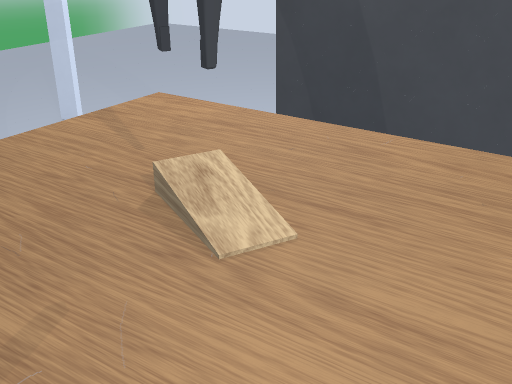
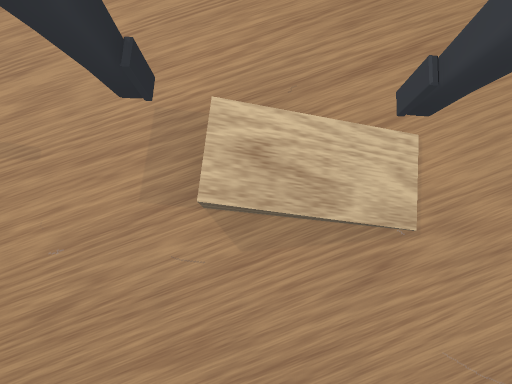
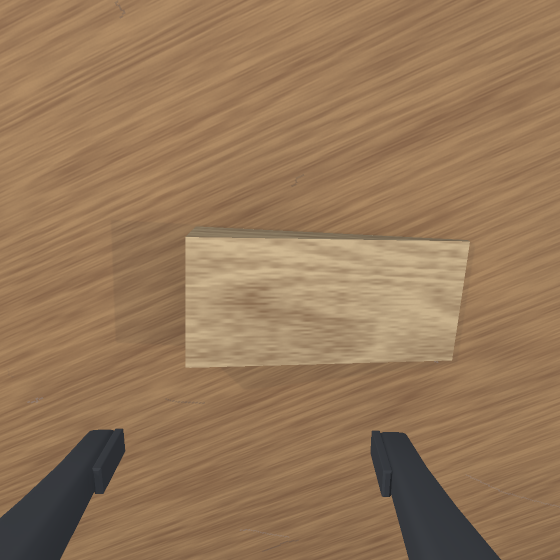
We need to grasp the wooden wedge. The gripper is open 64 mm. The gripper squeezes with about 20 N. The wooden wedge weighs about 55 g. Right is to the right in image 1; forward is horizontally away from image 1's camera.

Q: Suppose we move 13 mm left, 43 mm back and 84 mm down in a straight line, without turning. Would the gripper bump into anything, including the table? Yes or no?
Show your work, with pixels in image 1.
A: Path of the gripper's tip: [185, 58] to [165, 199]
Height above the table: 105 mm to 21 mm
Nothing is in the way.
Answer: No
